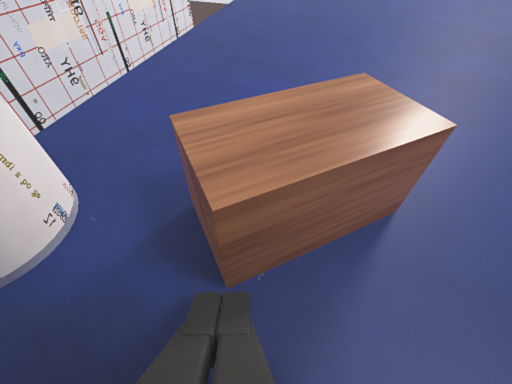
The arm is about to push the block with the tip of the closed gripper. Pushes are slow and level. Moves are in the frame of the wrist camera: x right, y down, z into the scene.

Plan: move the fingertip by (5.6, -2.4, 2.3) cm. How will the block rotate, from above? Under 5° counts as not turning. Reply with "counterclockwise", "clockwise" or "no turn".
no turn
